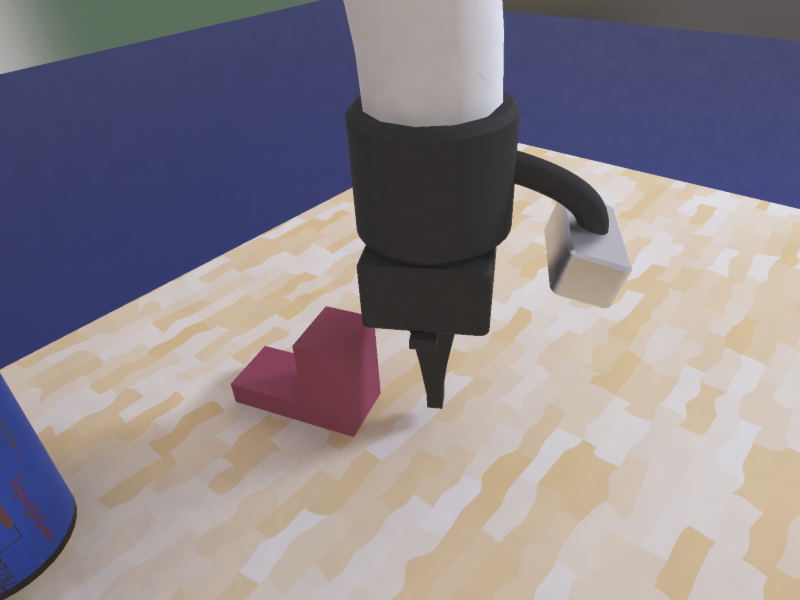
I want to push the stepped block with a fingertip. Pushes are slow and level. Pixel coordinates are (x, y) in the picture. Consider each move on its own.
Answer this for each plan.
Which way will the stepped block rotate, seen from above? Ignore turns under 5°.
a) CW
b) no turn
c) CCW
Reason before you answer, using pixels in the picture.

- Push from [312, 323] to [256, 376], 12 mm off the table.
Center of mass: [322, 374]
Looking along the push, its line passes 46 mm right of the center of mass.
Pushing on the right turns it counterclockwise.
Answer: c

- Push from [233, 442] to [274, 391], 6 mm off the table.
Center of mass: [322, 374]
Looking along the push, its line passes 32 mm left of the center of mass.
Pushing on the left turns it clockwise.
Answer: a

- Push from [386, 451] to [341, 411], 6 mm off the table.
Center of mass: [322, 374]
Looking along the push, its line passes 1 mm left of the center of mass.
That leaves almost no lever to turn it.
Answer: b
